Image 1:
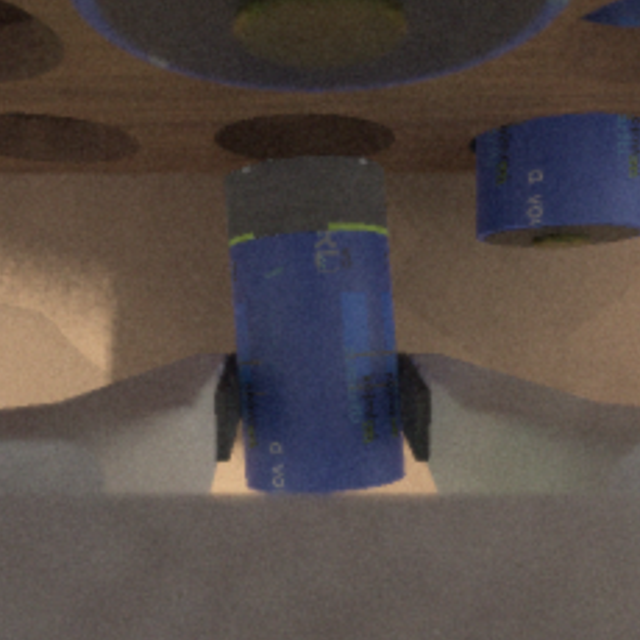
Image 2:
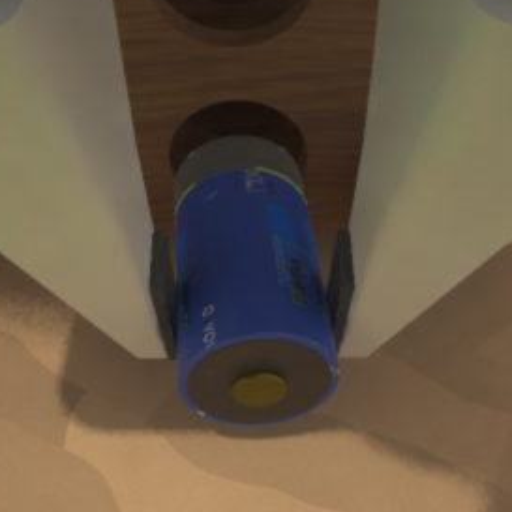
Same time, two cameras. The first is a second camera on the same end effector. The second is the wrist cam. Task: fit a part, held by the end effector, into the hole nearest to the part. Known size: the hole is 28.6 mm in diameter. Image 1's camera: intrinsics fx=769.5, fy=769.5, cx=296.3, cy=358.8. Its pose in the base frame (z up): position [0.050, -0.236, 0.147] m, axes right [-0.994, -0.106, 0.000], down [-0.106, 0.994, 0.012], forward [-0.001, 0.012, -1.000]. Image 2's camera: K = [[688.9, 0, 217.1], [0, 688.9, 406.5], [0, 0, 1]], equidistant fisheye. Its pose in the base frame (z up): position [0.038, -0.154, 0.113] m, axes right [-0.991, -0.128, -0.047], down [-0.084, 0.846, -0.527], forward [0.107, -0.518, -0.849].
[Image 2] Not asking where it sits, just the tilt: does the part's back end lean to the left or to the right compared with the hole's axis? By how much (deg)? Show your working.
Tip at (237, 185)
50 mm back along its center line: (259, 385)
If it were straight, that would be at (236, 388)
The difference has a component of 22.7 px to the right
At about 6.26 px/mm, that's 22.7 / 6.26 = 3.6 mm
Its back end leans asin(3.6 / 50) = 4° that way, so its tip points to the left
So: Right, 4°

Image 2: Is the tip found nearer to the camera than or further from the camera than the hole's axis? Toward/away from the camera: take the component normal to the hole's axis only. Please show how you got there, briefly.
Image 2: tip at (237, 185), hole at (238, 157)
Image 1: tip at (303, 175), hole at (304, 140)
Let g be the gap along the axis, d the offset away from image 2's camera, and s the offset to the right in image 2
s ≈ -0.1 mm
In image 2 it looks 5.9 mm out along the axis: 0.61 g + 0.79 d = 5.9
In image 1 it looks 5.4 mm out along the axis: 0.97 g + 0.26 d + 0.01 s = 5.4
Solving: g = 4.5 mm, d = 4.0 mm
So: Further

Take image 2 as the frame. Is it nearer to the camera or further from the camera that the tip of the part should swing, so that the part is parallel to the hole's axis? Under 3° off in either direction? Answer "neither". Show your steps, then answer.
If it were straight, the part would be seen about 40° from end-on
It's seen about 39° from end-on
Its back end leans 40 - 39 = 1° nearer to the camera, so its tip points further from the camera
So: neither
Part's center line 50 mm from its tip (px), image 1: (325, 480)
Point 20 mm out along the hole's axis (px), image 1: (304, 267)
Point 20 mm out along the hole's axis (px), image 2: (238, 221)
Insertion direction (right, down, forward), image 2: [0.02, -0.85, 0.53]
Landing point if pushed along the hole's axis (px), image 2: (237, 172)
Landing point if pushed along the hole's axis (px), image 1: (303, 147)

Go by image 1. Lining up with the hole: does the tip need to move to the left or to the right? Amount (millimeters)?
Right, 0.2 mm

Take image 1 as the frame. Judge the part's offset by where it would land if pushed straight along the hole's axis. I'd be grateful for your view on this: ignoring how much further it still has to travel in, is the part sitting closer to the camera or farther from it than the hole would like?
farther

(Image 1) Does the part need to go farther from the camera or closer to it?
Closer to the camera, by 4.0 mm.
